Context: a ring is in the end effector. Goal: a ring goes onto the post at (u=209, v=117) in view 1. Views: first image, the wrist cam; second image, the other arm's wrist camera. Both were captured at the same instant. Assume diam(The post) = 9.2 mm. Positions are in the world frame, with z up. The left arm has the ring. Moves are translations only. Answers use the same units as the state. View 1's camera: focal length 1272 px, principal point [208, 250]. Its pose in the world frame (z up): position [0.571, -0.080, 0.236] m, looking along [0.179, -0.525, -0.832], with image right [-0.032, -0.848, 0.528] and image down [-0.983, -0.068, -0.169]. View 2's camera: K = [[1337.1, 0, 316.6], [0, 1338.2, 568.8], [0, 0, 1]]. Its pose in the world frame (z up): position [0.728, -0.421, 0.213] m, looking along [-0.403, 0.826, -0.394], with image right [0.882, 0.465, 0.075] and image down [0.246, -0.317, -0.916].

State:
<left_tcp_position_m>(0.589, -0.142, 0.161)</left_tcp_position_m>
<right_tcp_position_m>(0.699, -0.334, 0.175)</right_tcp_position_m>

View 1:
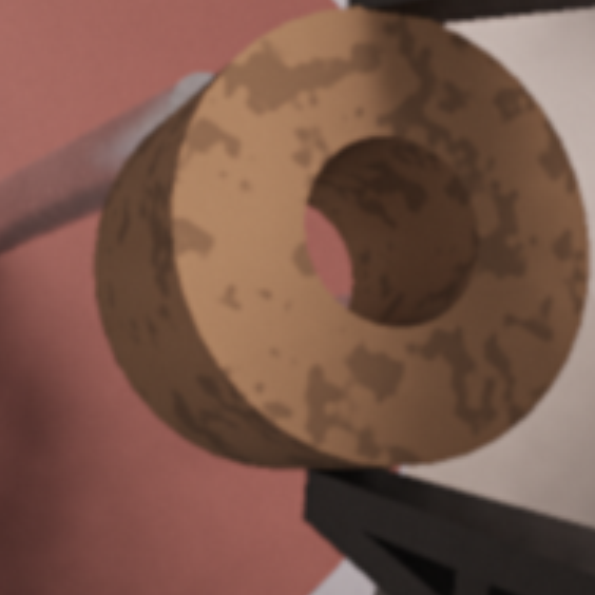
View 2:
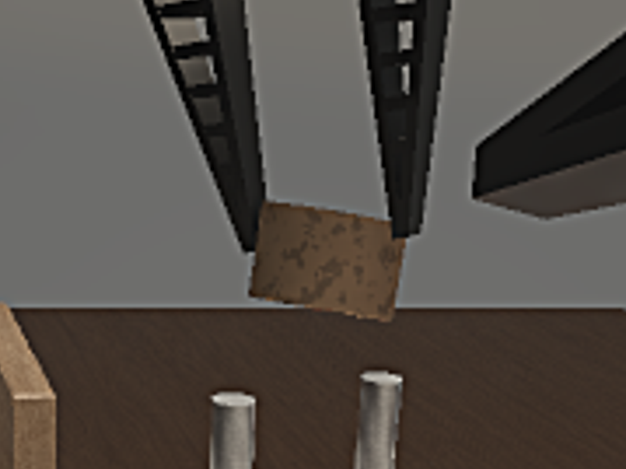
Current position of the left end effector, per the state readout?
(0.589, -0.142, 0.161)
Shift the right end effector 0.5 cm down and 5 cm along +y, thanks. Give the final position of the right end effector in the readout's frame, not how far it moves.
(0.699, -0.284, 0.170)
